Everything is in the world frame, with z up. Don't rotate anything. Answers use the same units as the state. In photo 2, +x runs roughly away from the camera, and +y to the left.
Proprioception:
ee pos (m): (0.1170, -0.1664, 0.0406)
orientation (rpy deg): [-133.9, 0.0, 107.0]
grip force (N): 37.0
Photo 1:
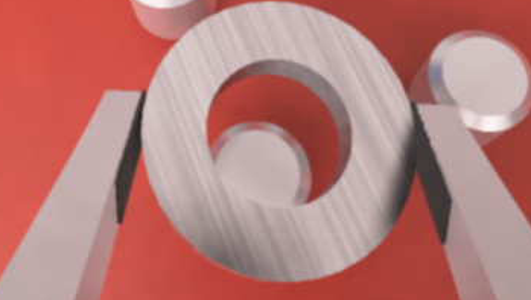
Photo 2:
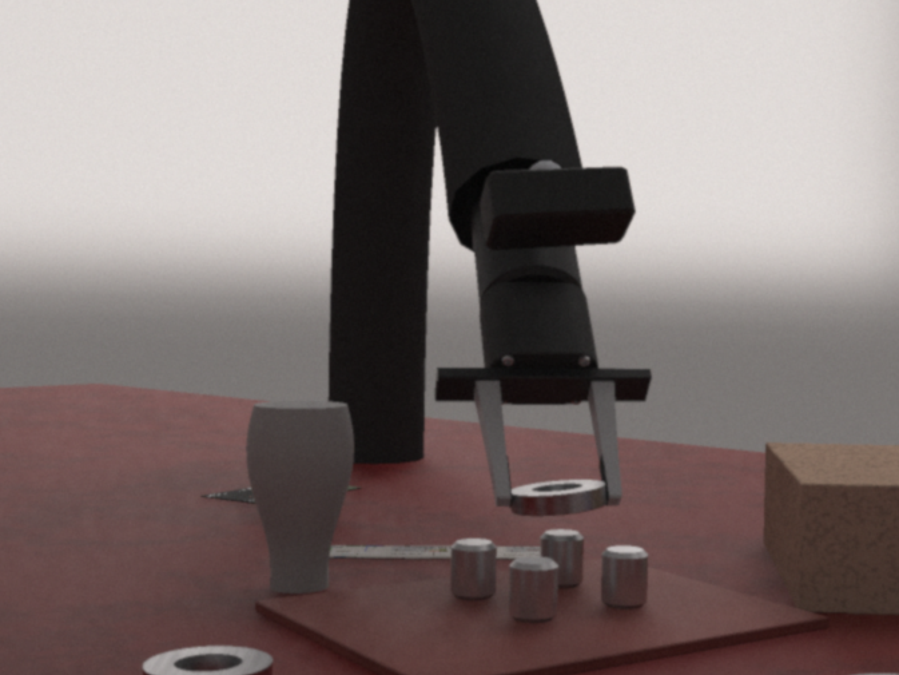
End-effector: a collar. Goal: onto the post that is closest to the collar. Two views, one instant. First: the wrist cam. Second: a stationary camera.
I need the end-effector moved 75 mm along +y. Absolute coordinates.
(0.1170, -0.0914, 0.0406)
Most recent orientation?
[-133.9, 0.0, 107.0]
